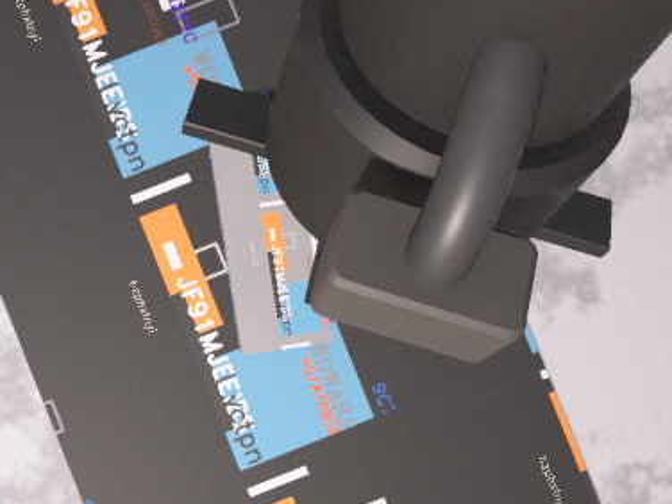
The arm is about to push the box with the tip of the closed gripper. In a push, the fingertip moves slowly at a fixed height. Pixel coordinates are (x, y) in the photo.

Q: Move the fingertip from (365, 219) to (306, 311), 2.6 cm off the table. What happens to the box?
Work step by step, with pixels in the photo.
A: In the photo, it goes mostly down.
The center of mass is at (267, 241).
The push's line passes right of the center of mass.
Pushing down, right of the center of mass, turns it clockwise.
Answer: It slides, and turns clockwise by about 15° (seen from above).
